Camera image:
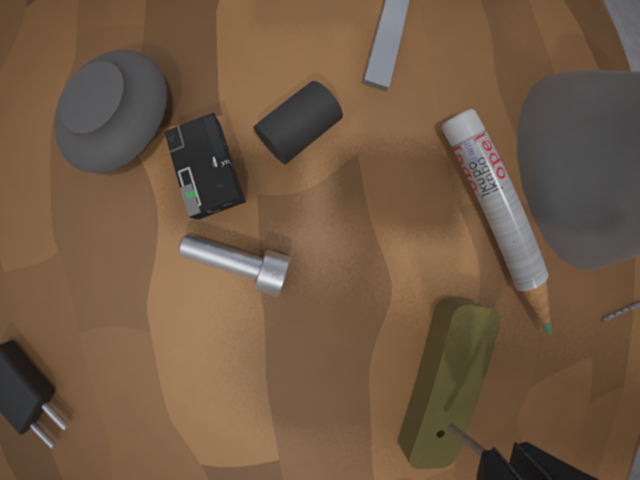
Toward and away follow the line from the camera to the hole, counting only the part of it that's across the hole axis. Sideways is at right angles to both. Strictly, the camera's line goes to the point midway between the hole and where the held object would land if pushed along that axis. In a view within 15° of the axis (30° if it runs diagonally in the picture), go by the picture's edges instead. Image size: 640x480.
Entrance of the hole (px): (440, 434)
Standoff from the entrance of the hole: 7.4 mm
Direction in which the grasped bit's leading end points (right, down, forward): [-0.25, -0.02, 0.97]
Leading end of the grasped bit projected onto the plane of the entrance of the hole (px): (442, 418)
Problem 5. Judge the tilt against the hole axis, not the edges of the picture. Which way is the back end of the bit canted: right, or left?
It's canted right.
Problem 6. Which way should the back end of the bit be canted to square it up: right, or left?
It should be canted left.
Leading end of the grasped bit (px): (450, 426)
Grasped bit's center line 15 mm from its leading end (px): (472, 444)
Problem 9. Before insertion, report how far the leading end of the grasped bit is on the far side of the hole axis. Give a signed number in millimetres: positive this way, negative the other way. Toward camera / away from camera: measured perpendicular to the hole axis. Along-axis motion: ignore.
-6.1
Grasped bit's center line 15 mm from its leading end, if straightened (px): (467, 445)
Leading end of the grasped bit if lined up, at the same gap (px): (447, 442)
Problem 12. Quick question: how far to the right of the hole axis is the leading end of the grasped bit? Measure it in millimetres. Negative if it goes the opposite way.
4.9
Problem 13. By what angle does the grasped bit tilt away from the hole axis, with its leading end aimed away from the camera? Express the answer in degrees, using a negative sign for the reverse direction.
-6
